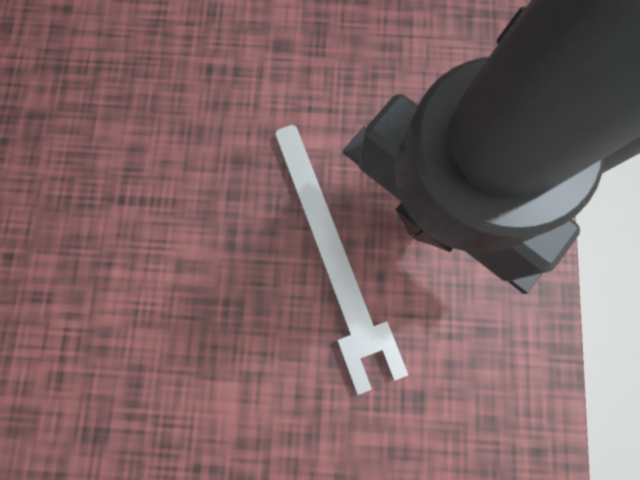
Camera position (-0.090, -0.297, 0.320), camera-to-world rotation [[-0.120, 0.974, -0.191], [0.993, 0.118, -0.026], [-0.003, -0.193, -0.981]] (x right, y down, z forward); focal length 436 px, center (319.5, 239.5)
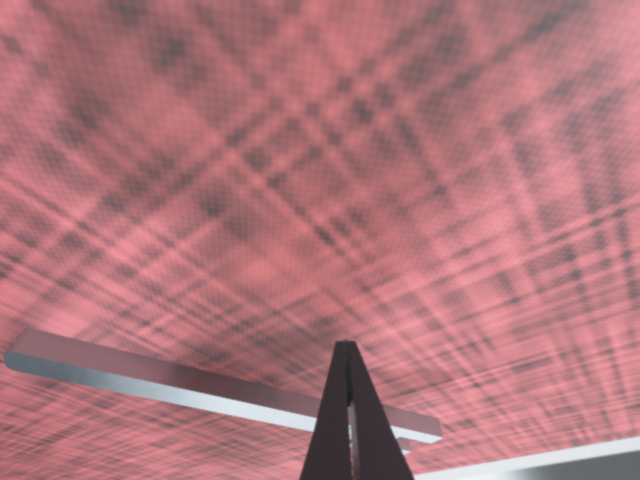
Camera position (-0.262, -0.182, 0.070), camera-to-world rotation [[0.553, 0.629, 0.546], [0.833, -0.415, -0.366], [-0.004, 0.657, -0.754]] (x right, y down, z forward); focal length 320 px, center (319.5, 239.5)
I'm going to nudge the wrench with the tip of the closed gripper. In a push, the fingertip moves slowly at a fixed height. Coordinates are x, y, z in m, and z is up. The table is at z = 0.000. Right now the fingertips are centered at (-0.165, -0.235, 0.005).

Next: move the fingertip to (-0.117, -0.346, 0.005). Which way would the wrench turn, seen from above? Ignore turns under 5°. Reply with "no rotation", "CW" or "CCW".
CCW

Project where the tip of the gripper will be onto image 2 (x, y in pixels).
(225, 439)
